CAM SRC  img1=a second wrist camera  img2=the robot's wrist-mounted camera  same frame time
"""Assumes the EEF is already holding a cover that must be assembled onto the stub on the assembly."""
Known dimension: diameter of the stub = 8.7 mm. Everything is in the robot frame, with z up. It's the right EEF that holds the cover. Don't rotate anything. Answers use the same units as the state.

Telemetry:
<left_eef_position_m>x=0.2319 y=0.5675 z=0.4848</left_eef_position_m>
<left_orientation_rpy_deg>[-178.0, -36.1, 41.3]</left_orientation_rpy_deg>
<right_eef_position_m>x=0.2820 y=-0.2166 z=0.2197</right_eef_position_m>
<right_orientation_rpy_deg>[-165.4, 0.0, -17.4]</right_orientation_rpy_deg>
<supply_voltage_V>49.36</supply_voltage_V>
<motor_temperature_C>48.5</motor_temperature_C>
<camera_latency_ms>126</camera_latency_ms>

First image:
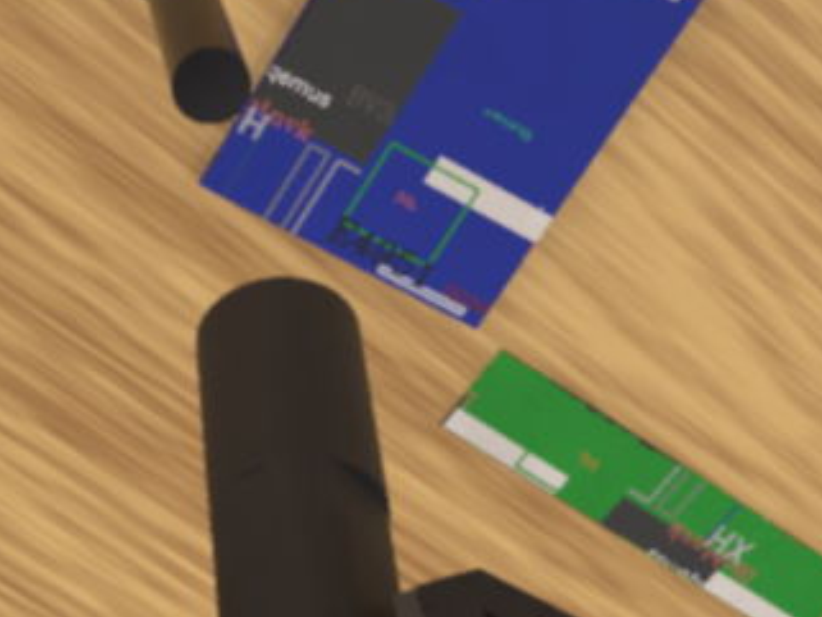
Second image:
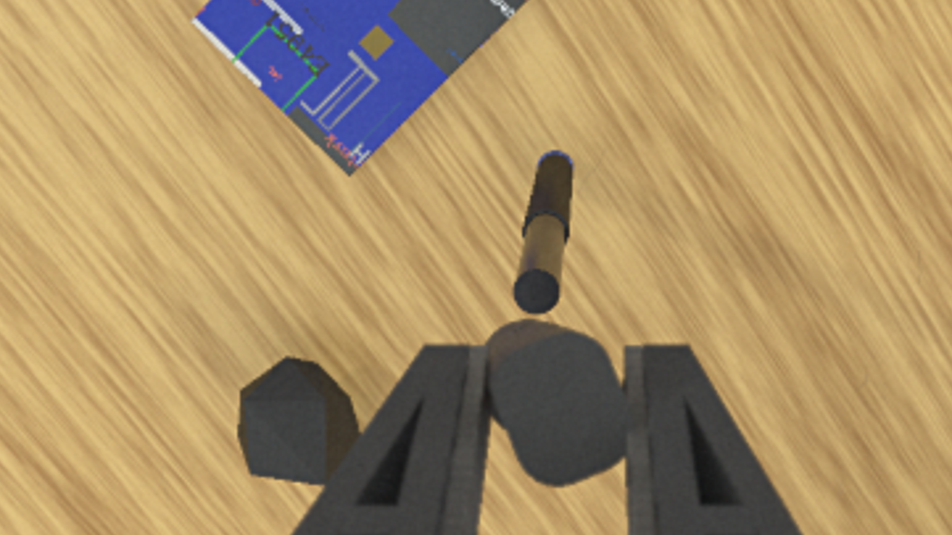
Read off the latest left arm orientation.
[-178.0, -36.1, 41.3]
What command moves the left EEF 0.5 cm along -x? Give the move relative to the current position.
x=-0.0050 y=0.0000 z=0.0000
